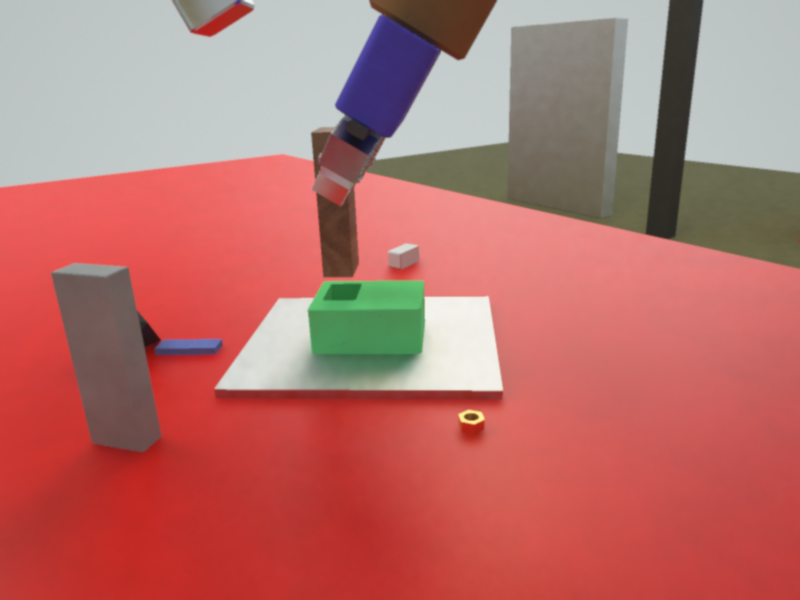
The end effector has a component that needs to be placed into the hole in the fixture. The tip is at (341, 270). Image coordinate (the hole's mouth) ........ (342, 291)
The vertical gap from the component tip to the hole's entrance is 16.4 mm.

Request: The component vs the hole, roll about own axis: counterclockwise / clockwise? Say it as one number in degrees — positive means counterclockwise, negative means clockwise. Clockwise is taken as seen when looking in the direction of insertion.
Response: 0
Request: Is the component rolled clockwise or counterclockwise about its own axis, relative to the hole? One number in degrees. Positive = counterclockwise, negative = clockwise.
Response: 0
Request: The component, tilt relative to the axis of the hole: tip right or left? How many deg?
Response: 0°
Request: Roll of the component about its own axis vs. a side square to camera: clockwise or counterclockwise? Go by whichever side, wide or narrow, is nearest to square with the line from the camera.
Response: clockwise
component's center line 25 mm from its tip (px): (339, 235)
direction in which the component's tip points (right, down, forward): [0.04, 0.93, 0.35]
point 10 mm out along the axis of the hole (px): (341, 278)
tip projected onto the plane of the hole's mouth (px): (343, 292)
